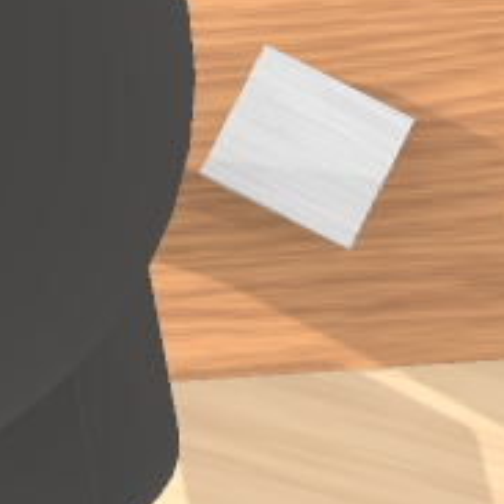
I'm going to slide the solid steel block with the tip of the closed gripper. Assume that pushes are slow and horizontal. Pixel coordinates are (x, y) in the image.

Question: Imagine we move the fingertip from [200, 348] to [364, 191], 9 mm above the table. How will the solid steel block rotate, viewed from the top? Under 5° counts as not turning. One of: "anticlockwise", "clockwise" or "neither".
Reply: anticlockwise
